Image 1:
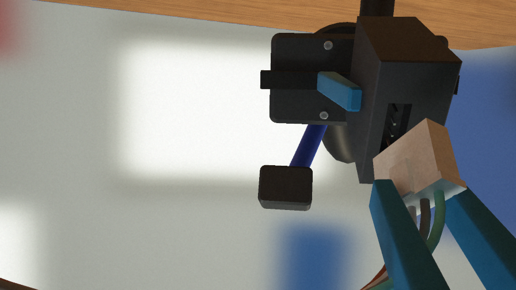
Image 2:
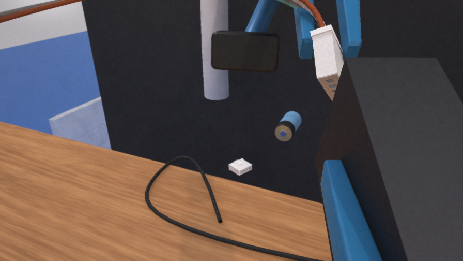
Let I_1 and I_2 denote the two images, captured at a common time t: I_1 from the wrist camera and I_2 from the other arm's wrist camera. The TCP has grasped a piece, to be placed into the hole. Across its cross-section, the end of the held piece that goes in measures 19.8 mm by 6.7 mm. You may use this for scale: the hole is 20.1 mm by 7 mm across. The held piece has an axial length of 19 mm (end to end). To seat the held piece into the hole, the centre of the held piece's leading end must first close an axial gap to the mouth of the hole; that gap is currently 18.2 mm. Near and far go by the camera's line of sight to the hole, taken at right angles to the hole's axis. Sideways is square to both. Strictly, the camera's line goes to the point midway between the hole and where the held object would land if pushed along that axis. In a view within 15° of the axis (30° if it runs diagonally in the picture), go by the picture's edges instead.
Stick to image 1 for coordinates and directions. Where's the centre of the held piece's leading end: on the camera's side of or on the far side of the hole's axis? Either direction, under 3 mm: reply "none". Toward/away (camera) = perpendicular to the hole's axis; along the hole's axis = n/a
Camera's side
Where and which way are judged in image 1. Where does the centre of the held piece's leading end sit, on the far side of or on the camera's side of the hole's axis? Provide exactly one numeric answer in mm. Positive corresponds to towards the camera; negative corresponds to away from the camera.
6.9
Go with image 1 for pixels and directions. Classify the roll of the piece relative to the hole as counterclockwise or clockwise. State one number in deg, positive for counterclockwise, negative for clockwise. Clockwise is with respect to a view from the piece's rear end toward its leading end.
-29
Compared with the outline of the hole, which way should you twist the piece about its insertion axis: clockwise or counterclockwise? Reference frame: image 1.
Twist it counterclockwise.
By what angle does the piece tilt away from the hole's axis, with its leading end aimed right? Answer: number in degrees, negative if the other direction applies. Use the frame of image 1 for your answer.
10
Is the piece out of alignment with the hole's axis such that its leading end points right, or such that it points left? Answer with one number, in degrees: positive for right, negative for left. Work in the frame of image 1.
10
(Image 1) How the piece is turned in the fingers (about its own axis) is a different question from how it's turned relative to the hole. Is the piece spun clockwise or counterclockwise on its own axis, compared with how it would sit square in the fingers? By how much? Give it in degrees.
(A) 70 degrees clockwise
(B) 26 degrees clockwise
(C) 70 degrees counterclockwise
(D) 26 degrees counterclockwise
B
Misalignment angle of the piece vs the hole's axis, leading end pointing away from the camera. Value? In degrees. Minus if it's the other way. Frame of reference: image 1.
-16
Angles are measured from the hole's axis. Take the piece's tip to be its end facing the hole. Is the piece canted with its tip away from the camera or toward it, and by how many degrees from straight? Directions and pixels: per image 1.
Tip toward the camera, 16°
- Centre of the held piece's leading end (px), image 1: (407, 143)
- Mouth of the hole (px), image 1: (394, 132)
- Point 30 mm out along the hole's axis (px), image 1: (419, 192)
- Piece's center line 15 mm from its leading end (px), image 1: (415, 191)
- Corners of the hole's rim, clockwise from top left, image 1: (388, 103), (412, 103), (400, 159), (378, 158)
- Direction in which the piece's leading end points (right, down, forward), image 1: [0.11, -0.77, 0.63]
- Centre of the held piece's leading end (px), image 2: (334, 88)
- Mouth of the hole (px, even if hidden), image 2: (355, 113)
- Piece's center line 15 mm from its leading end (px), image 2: (329, 51)
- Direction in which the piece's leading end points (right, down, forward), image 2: [0.01, 0.93, -0.36]
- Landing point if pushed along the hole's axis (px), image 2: (344, 128)
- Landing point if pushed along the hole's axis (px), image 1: (393, 112)
